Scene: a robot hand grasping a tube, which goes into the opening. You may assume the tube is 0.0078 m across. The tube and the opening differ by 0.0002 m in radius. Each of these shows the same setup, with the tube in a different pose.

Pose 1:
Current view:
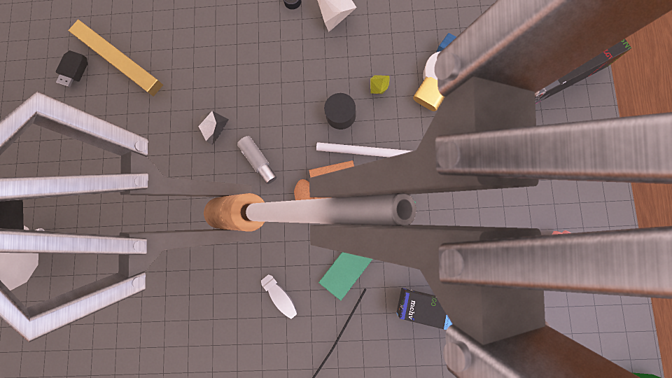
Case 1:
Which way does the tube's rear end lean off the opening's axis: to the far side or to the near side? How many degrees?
0°

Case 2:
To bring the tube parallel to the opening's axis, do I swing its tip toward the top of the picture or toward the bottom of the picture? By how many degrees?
0°
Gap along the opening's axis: 6.2 mm

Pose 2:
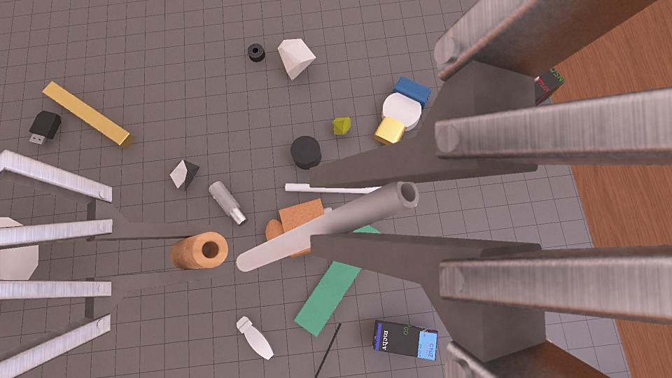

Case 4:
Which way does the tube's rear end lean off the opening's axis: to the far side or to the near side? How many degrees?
Far side, 3°

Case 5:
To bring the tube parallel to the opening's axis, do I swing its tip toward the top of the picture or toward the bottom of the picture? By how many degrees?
Up, 8°
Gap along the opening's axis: 30.2 mm

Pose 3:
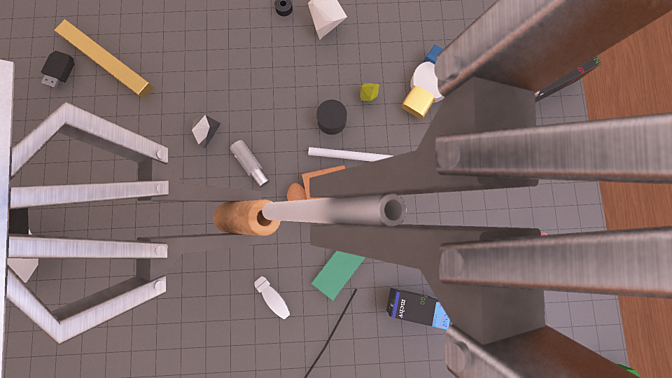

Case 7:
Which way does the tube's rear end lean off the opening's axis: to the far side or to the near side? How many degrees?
Near side, 10°

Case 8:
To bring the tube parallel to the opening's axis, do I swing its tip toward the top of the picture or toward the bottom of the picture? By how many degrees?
0°
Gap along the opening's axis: 11.7 mm

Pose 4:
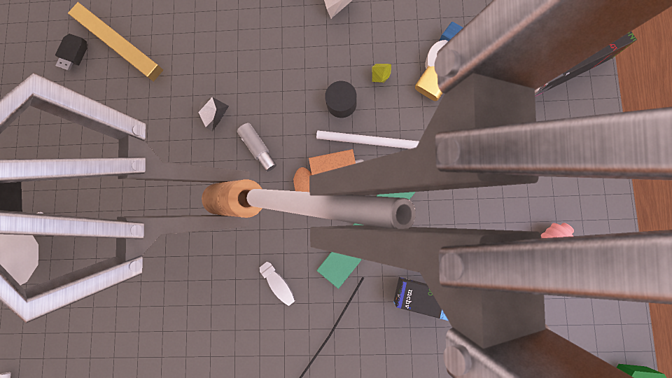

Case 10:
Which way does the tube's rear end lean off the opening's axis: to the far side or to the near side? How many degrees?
0°

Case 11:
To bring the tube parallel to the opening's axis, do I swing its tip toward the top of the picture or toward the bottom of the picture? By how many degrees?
Down, 3°
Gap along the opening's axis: 6.6 mm

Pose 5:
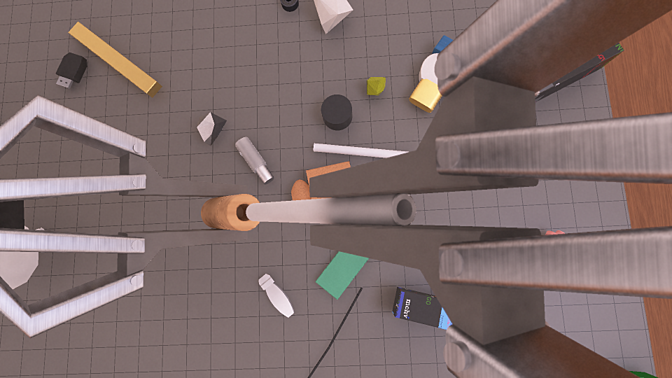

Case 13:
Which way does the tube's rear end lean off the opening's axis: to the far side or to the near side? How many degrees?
0°

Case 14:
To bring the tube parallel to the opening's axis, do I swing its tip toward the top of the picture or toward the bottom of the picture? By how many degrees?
0°
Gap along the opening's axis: 11.8 mm

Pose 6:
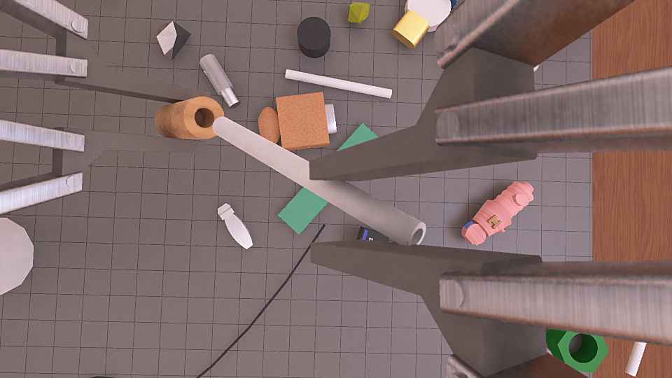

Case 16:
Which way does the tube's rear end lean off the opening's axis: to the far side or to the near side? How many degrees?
Far side, 7°

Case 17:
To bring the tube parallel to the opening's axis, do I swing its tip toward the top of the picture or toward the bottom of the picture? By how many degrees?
Down, 19°
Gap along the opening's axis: 7.9 mm

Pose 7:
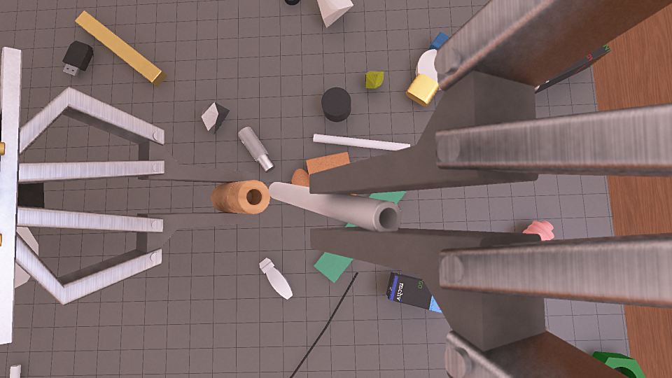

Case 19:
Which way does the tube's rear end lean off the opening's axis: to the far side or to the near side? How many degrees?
Near side, 10°

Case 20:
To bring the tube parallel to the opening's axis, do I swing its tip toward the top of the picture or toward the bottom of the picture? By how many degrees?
Down, 5°
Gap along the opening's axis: 26.1 mm

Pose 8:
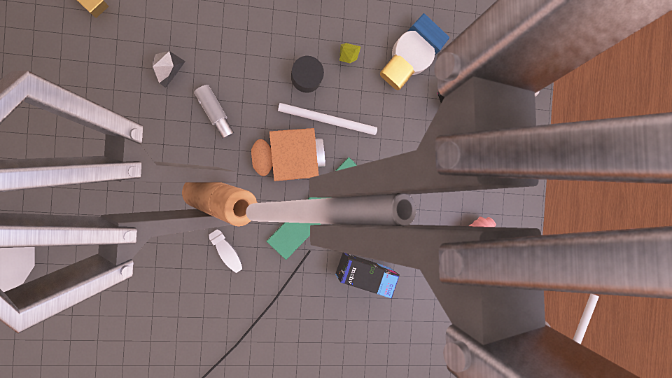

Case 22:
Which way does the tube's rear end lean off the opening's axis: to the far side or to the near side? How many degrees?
Near side, 15°

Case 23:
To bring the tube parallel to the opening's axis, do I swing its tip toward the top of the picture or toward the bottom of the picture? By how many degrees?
Up, 8°
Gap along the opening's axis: 12.7 mm
